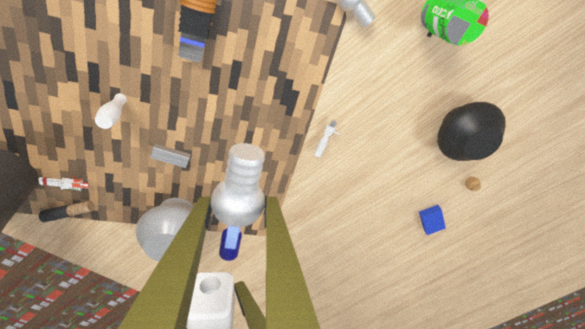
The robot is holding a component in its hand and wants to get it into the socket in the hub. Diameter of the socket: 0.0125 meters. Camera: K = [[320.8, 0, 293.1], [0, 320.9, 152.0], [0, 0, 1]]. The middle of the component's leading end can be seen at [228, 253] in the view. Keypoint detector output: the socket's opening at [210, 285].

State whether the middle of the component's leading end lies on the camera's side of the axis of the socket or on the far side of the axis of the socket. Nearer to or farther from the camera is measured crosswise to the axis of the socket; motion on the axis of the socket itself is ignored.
far side

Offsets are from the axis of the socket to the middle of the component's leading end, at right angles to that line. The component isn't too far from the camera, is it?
Yes, it is.

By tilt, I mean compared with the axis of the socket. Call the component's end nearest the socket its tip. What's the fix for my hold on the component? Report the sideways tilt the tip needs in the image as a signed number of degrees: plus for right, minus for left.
10°

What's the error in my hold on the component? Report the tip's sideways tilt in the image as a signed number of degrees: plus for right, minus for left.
-10°

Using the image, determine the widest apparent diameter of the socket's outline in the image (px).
22

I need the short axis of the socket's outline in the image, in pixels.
17

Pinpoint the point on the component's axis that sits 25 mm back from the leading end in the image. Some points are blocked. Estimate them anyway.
[234, 222]

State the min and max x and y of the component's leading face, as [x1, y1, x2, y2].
[219, 246, 237, 261]

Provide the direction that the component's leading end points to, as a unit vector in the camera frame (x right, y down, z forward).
[-0.23, 0.85, 0.48]

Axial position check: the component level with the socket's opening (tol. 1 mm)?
no

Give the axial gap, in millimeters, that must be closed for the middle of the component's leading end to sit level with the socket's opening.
17.4 mm

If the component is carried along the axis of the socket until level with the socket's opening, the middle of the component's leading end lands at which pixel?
[229, 273]
